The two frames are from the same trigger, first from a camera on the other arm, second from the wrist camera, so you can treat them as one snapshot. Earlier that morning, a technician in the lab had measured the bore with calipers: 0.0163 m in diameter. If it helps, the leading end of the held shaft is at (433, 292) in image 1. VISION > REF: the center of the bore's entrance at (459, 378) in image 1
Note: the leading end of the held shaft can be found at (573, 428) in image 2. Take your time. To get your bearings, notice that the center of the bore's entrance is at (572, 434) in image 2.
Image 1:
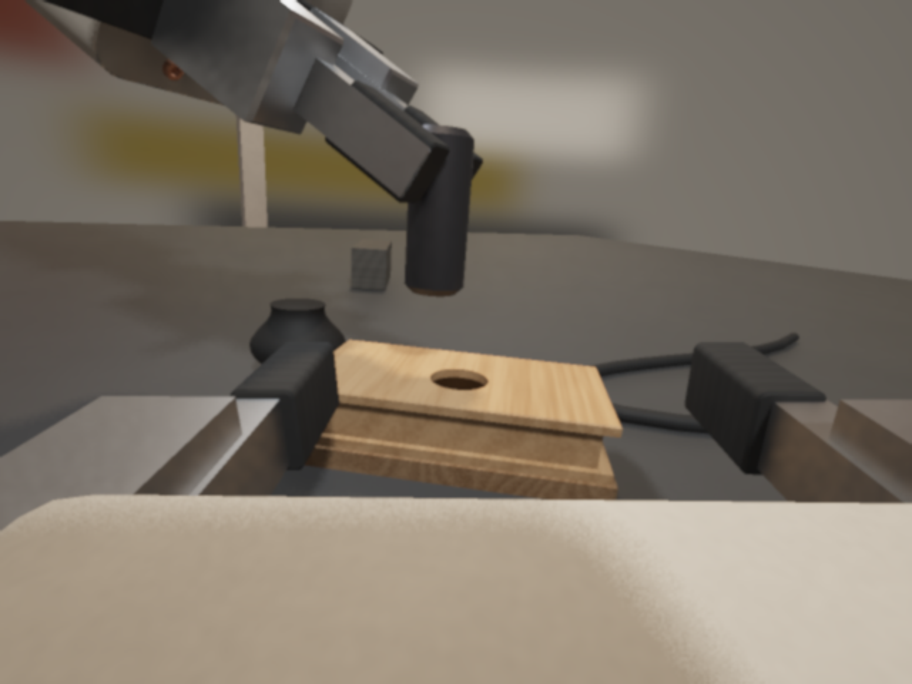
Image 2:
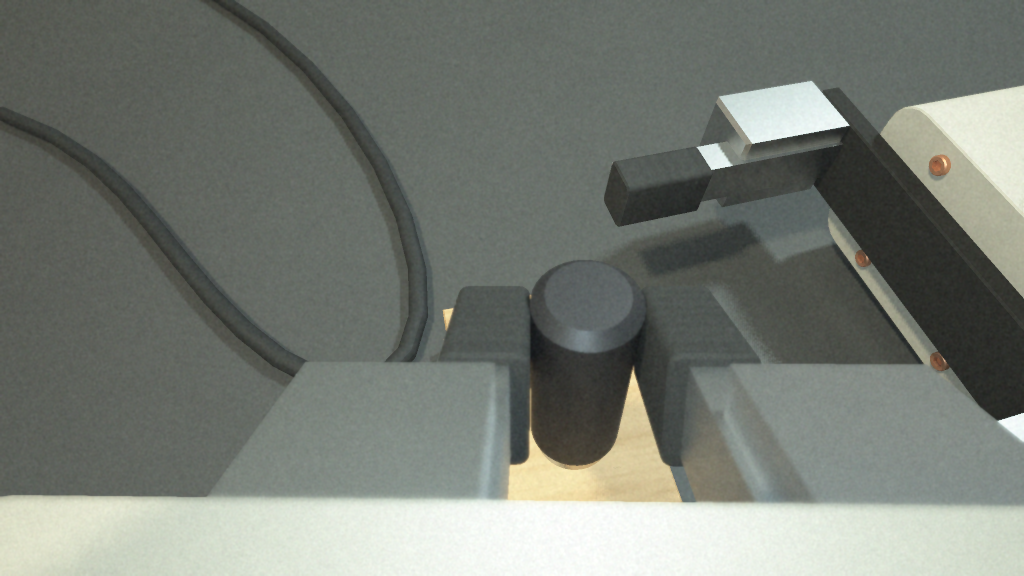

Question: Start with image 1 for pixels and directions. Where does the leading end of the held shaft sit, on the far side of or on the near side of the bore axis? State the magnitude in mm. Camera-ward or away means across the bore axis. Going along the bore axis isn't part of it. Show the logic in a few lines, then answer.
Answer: Image 1: tip at (433, 292), bore at (459, 378)
Image 2: tip at (573, 428), bore at (572, 434)
Let g be the gap along the axis, d the offset away from image 1's camera, and s the offset to the right in image 1
s ≈ -8.6 mm
In image 1 it looks 22.9 mm out along the axis: 0.93 g + 0.36 d + 0.01 s = 22.9
In image 2 it looks 0.0 mm across the axis (right is positive): -0.88 d - 0.47 s = 0.0
Solving: g = 22.9 mm, d = 4.6 mm
Final answer: Far side, 4.6 mm

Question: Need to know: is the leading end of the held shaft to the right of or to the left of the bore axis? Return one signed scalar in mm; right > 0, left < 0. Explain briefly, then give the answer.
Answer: Tip at (433, 292), bore at (459, 378)
Gap along the axis ≈ 22.9 mm
Pushed straight in, it lands at (429, 371)
Its miss has a component of 30.7 px left
Scale that way ≈ 3.55 px/mm
Offset = 30.7 / 3.55 = 8.6 mm
Final answer: -8.6

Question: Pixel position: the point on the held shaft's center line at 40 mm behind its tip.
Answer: (442, 133)

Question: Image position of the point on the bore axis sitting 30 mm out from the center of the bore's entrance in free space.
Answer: (467, 271)

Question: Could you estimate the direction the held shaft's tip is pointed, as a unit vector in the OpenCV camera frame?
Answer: [-0.07, 0.95, 0.29]

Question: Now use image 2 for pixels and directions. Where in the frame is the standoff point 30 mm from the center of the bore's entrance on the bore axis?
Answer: (580, 364)

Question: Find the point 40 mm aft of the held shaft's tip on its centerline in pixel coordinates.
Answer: (588, 299)

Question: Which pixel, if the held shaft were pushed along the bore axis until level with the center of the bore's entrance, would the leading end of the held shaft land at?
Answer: (568, 476)

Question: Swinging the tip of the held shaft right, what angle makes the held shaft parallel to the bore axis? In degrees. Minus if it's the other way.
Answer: 0

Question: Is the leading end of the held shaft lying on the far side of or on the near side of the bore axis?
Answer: Near side
